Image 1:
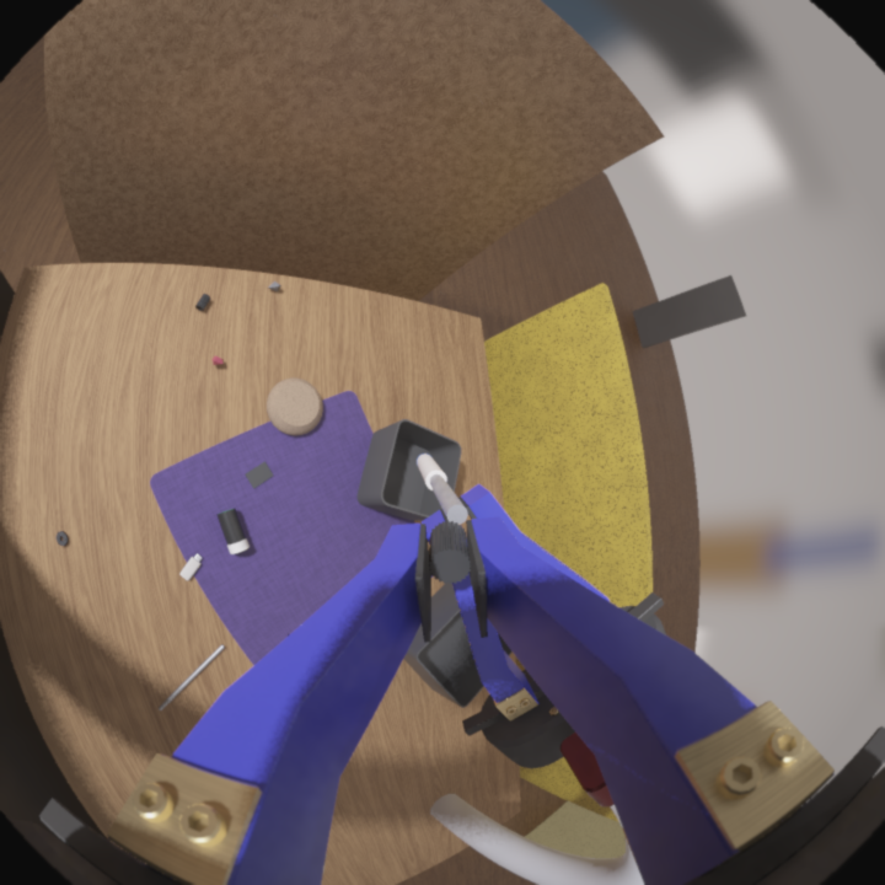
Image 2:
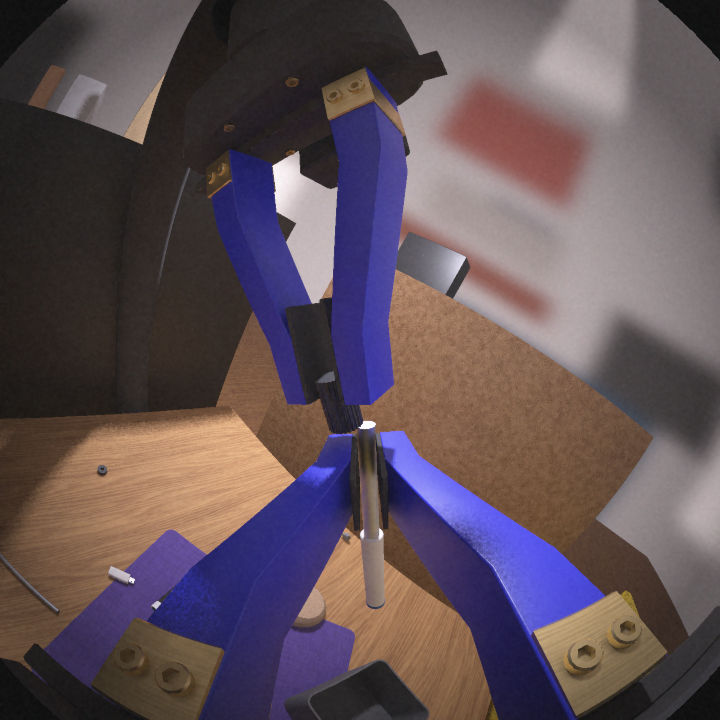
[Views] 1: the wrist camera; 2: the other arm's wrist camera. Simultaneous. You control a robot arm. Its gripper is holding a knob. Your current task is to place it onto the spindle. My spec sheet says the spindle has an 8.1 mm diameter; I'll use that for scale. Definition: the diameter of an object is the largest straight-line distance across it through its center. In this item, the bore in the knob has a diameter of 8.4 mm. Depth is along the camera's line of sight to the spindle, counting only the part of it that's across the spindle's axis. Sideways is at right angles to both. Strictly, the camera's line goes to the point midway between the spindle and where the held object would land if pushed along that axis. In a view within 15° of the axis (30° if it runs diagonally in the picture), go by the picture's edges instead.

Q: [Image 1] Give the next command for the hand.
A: Swing the knob's rear end 10° right and 4° towards the camera, pivoting on its leading end. Move the knob 7 mm right and 6 mm towards the camera. Then slide it straight on.
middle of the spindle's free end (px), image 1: [457, 514]
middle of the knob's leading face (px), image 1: [448, 536]
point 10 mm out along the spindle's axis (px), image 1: [462, 522]
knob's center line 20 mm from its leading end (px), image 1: [449, 564]
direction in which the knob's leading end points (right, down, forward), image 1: [-0.02, -0.24, 0.97]
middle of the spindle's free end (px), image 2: [365, 424]
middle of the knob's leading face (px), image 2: [346, 425]
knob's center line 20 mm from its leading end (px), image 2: [333, 379]
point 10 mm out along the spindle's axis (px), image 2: [364, 402]
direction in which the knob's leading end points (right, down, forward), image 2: [0.23, 0.94, 0.25]
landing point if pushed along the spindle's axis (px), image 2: [346, 430]
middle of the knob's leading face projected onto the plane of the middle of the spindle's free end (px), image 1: [447, 534]
